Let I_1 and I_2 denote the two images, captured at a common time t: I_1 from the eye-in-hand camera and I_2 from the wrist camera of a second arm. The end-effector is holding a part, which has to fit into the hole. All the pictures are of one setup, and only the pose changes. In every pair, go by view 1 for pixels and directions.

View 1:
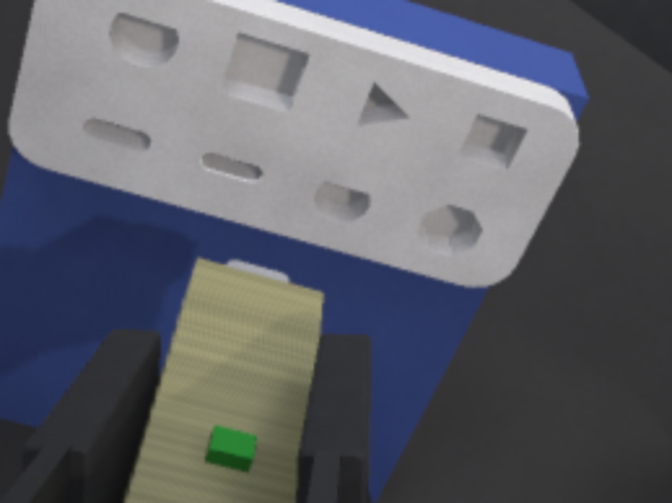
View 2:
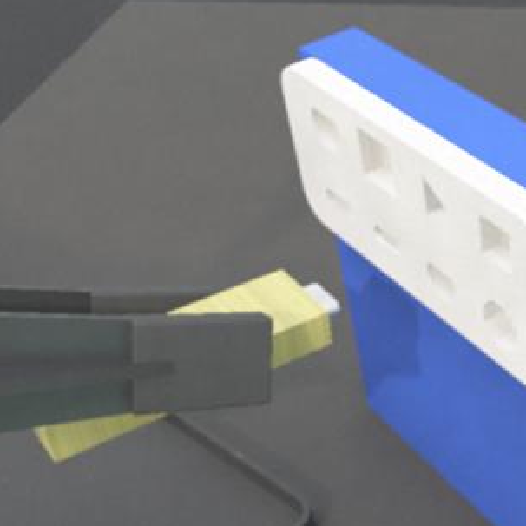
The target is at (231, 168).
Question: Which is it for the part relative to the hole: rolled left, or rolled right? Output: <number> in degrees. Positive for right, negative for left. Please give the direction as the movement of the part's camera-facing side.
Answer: 0.0
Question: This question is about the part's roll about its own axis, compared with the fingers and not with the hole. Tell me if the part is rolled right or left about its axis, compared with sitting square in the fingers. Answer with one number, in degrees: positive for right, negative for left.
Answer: +18.5
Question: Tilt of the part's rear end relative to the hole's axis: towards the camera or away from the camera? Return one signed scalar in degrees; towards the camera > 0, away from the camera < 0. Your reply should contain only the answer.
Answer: +5.4
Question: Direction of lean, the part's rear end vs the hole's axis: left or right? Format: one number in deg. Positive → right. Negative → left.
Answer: +0.3
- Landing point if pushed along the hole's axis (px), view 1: (275, 182)

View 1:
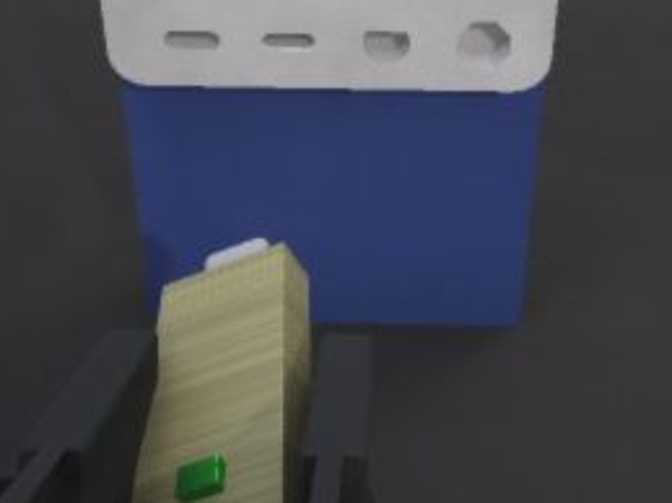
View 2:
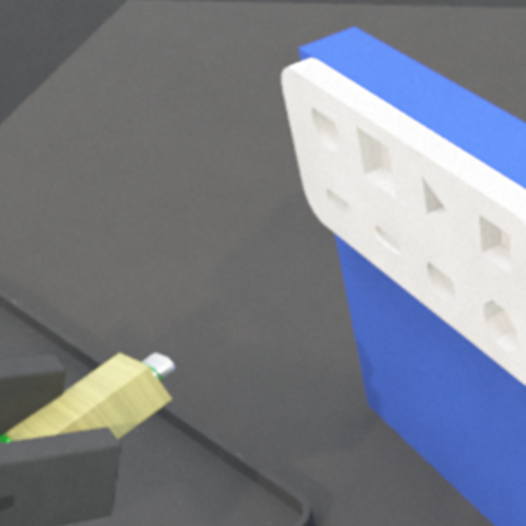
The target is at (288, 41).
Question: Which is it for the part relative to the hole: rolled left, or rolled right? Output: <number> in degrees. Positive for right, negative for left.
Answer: -23.3
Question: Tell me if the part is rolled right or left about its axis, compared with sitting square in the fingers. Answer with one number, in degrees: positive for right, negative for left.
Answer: -22.9
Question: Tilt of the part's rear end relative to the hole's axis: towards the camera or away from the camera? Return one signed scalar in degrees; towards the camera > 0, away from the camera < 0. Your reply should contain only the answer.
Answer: -5.4
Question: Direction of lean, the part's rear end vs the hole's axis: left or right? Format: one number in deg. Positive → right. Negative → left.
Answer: +7.9
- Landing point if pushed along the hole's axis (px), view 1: (283, 57)

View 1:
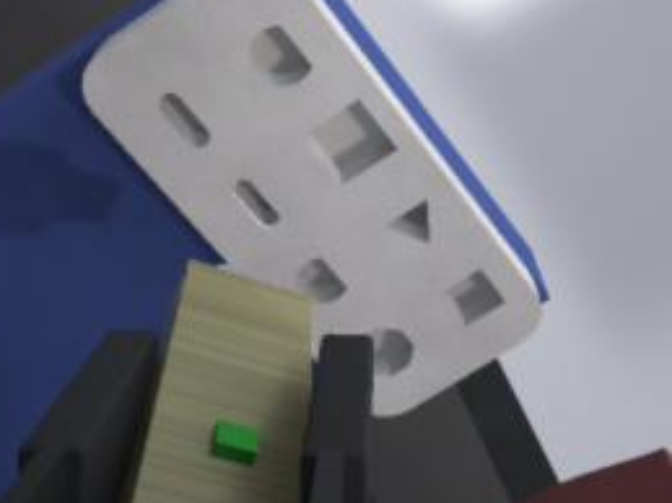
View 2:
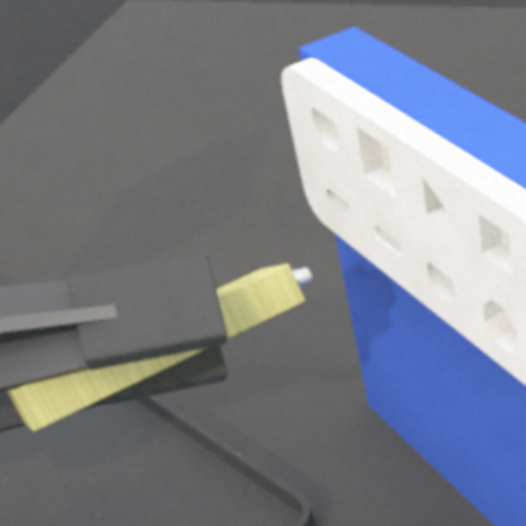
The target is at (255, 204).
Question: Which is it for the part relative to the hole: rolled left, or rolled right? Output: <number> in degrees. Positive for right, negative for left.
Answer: -32.7
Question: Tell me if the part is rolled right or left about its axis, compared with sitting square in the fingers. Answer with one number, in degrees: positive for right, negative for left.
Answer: +22.3
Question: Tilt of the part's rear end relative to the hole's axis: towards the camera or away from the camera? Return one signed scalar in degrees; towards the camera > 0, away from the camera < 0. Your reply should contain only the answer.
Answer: +0.9
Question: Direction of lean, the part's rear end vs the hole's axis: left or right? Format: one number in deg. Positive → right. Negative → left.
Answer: -0.2
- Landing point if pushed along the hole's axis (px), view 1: (255, 197)

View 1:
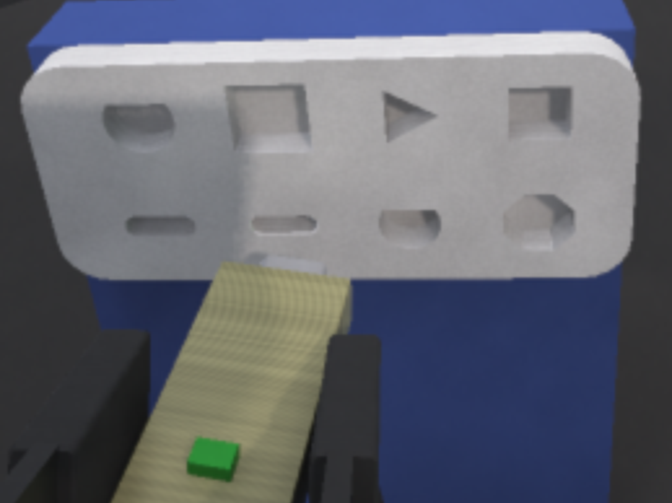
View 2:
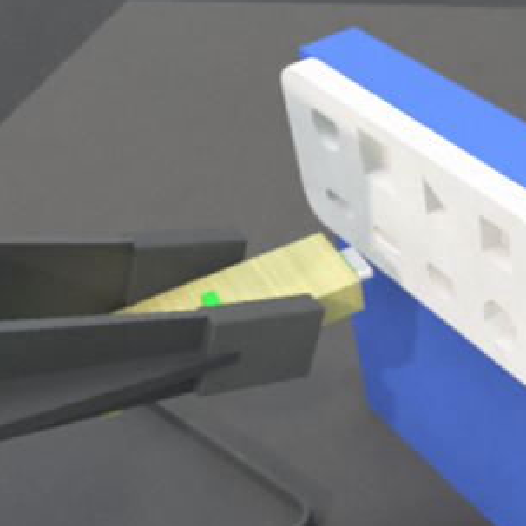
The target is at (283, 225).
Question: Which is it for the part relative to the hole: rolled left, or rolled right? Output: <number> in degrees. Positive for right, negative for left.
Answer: +4.5
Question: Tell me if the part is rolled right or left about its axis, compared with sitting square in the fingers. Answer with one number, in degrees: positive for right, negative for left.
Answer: 0.0
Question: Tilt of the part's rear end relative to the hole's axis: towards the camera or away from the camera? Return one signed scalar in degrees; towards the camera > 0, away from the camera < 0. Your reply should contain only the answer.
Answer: -1.5
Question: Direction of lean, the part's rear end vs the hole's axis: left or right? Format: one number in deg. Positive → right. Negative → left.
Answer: -6.0
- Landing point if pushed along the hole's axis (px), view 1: (304, 223)

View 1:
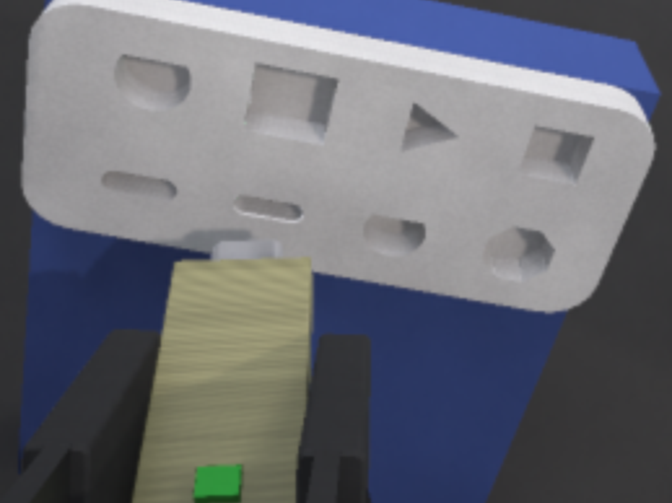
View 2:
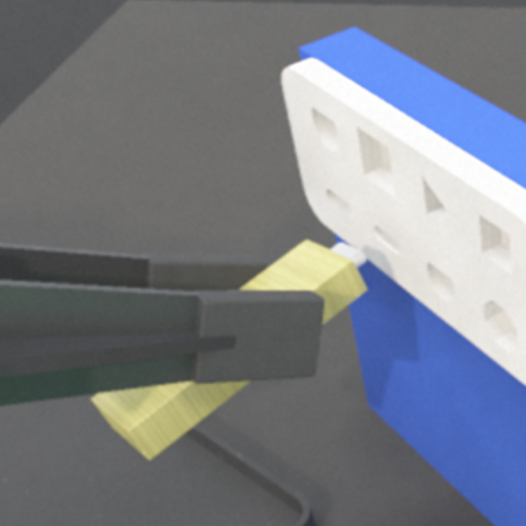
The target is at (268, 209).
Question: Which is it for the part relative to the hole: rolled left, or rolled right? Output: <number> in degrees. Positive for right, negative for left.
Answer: -11.7
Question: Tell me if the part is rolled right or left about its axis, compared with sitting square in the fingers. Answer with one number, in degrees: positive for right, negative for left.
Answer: +0.3
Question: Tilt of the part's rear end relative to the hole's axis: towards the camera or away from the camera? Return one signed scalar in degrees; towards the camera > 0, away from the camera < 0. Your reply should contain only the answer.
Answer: -8.6
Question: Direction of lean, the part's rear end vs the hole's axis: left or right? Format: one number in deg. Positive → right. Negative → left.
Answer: +5.8
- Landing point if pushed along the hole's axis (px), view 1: (256, 207)
